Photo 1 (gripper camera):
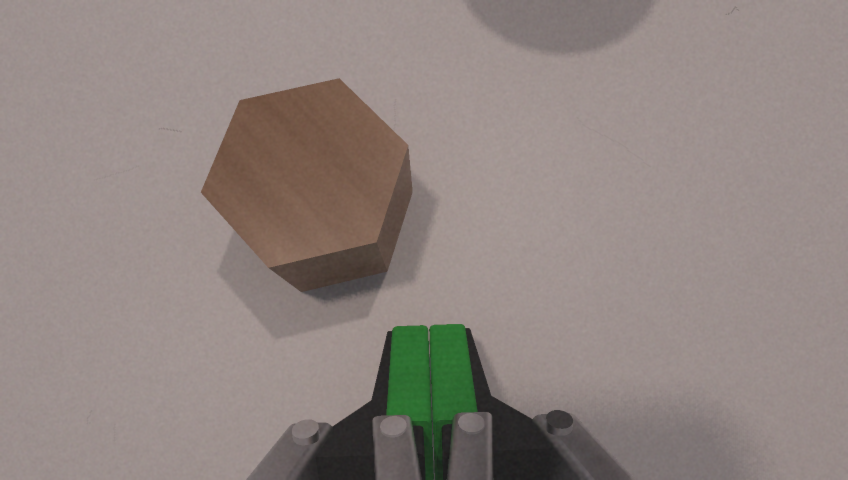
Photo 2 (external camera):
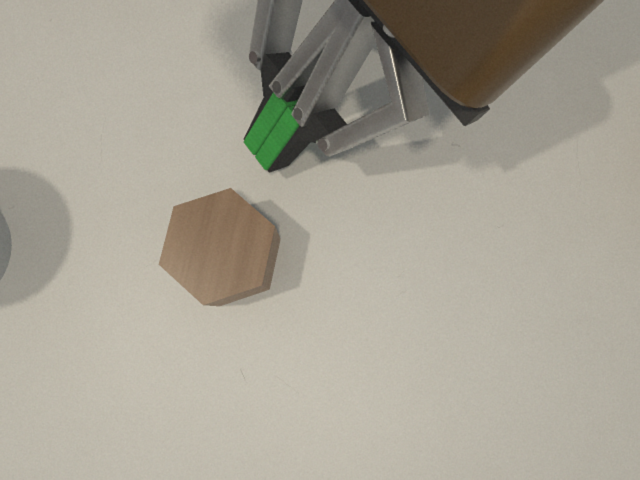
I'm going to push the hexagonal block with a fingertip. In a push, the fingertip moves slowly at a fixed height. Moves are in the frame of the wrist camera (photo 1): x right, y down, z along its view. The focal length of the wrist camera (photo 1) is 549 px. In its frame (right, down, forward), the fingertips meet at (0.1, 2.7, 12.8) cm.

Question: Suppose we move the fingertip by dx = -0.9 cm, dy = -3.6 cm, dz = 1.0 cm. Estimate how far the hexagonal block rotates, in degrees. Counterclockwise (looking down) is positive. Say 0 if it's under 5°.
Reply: 29
